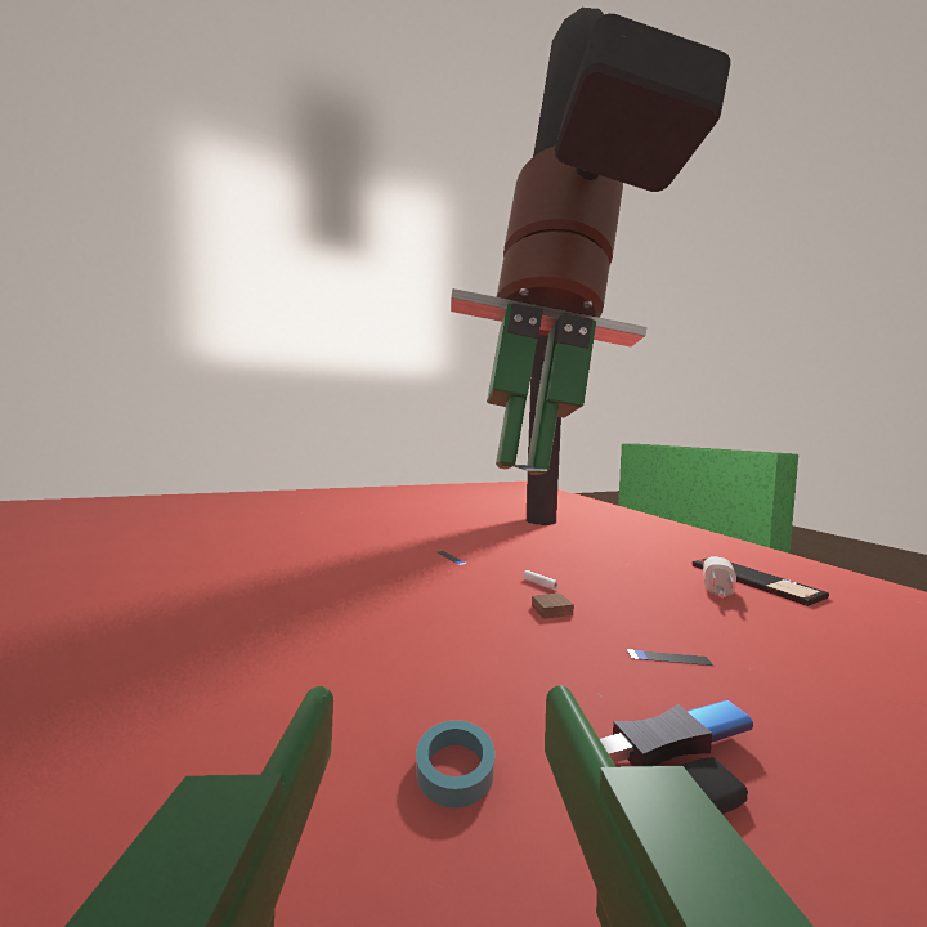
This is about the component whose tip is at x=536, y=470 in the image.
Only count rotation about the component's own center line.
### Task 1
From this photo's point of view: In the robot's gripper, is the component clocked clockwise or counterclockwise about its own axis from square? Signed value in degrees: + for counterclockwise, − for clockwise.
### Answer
9.7
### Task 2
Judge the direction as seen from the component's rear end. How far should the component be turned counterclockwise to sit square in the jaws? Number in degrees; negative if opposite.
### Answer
9.7
